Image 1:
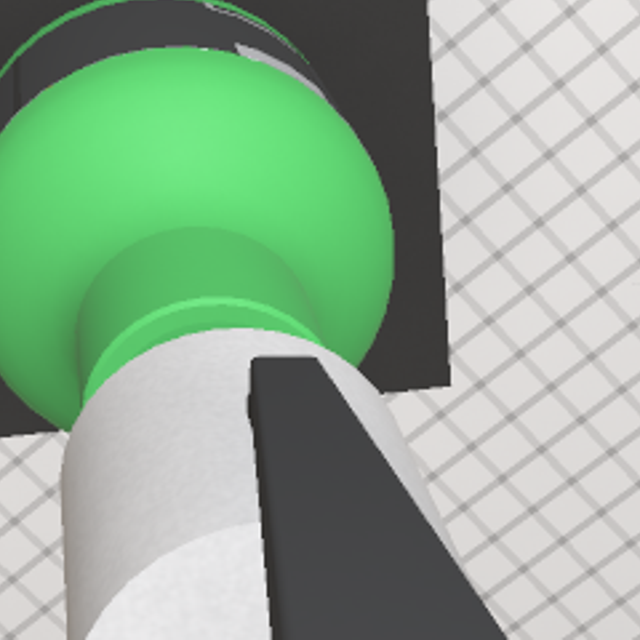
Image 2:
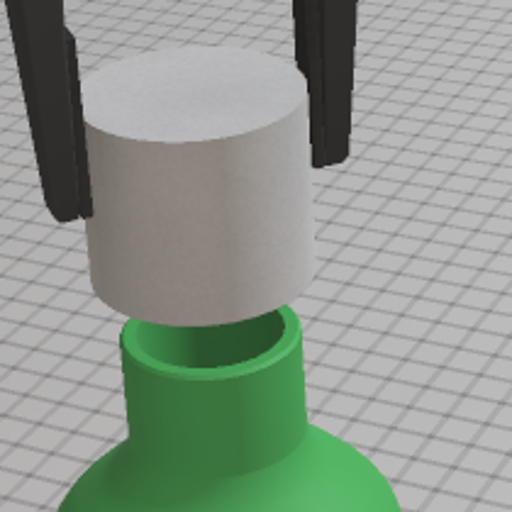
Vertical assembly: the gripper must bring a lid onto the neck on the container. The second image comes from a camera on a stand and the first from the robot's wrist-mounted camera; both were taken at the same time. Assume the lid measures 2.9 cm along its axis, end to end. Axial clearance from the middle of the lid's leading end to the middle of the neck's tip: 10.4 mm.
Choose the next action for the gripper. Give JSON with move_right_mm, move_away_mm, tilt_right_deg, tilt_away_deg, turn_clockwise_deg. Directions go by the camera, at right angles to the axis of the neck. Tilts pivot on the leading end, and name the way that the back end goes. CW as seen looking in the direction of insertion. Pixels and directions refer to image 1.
{"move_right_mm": -0.3, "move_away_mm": -0.6, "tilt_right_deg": 0, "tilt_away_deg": 0, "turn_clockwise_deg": 0}
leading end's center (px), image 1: [232, 482]
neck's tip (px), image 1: [214, 419]
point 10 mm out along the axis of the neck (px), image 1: [227, 476]
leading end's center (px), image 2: [203, 271]
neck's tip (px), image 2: [210, 329]
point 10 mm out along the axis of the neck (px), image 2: [205, 271]
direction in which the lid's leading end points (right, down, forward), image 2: [0.05, 0.89, 0.45]
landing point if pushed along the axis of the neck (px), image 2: [208, 331]
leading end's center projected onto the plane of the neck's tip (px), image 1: [218, 423]
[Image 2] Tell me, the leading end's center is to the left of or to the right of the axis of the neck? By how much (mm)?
left, 0.3 mm
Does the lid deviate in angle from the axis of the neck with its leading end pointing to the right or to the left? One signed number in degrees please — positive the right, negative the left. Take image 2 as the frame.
0
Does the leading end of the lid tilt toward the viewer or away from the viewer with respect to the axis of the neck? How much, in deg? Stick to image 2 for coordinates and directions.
0°
